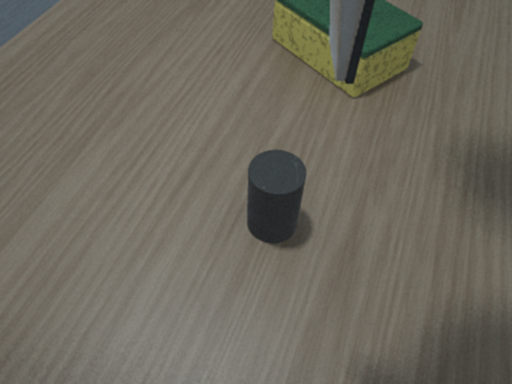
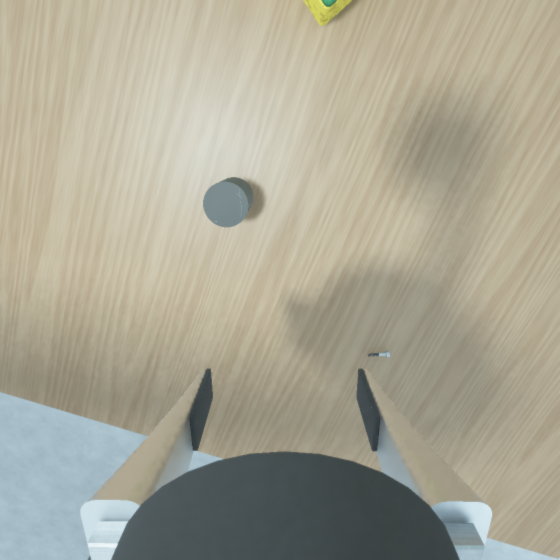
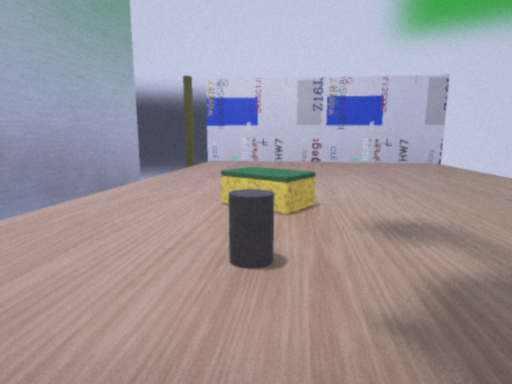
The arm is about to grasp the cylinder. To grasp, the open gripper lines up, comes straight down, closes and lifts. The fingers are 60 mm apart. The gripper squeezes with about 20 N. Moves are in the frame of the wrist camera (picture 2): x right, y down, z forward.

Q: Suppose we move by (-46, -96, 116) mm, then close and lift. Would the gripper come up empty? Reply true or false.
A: false

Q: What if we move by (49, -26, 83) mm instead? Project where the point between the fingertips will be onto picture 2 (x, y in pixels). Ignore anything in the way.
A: (360, 306)

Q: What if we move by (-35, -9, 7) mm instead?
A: (202, 357)
